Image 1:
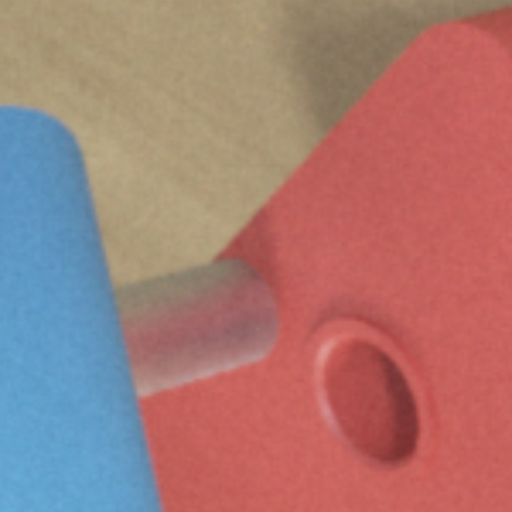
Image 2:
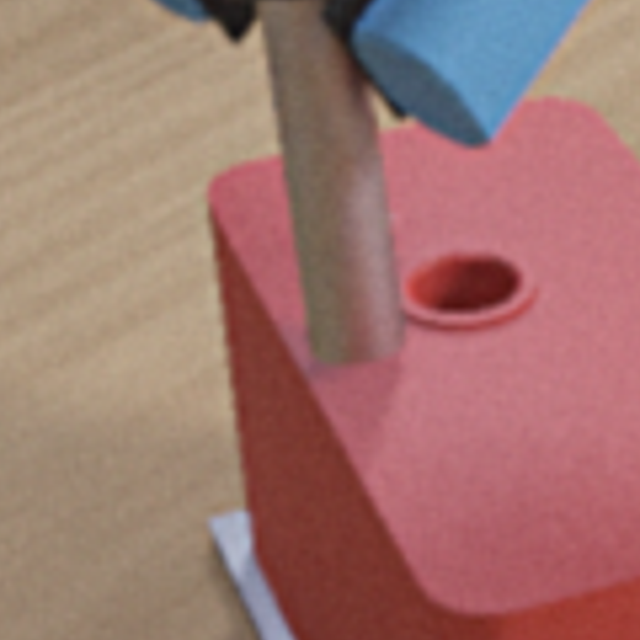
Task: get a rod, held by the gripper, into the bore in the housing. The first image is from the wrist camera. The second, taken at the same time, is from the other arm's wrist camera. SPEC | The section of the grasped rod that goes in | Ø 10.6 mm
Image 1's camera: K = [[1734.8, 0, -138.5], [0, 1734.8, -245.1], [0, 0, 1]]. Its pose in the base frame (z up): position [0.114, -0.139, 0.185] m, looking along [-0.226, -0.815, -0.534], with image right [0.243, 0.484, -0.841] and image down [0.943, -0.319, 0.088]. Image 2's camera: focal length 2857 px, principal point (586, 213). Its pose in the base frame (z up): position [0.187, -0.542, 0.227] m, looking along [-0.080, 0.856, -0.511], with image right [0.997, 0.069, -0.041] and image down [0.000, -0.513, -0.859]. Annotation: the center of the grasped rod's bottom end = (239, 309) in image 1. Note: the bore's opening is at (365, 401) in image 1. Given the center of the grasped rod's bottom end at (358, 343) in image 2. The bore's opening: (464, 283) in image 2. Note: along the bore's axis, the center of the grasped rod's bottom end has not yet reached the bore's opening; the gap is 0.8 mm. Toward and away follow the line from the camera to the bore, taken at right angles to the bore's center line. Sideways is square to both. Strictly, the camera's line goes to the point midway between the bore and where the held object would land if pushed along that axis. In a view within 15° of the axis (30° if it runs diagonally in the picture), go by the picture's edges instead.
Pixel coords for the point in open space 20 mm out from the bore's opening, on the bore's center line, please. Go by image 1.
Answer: (217, 464)

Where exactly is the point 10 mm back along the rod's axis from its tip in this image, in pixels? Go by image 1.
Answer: (175, 327)

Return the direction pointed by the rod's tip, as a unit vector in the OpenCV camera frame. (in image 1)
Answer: [0.79, 0.01, 0.61]

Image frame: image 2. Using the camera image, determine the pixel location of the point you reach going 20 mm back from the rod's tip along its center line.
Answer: (334, 172)

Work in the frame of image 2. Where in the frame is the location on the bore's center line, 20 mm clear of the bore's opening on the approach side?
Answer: (452, 126)

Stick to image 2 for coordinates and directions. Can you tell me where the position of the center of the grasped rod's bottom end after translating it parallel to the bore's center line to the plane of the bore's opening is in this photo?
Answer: (359, 349)

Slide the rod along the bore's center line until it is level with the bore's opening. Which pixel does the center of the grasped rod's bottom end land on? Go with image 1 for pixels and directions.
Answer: (245, 307)

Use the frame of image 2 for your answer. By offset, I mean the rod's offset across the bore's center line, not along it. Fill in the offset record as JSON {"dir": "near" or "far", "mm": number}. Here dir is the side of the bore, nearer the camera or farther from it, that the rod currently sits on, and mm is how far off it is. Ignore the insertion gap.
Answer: {"dir": "near", "mm": 11.6}

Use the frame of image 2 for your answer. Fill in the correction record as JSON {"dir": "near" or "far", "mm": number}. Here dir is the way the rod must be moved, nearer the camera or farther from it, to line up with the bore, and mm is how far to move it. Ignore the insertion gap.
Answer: {"dir": "far", "mm": 11.6}

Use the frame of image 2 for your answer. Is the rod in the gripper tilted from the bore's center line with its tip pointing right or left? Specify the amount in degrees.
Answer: 2° right

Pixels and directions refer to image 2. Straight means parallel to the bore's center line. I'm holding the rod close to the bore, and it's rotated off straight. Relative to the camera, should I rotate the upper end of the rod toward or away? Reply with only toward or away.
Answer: toward

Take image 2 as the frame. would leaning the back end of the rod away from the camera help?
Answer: no

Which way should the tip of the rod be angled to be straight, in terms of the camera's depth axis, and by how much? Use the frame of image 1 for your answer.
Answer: Toward the camera, 7°

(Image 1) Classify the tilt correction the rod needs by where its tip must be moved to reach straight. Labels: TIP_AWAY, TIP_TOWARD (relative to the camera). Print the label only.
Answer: TIP_TOWARD
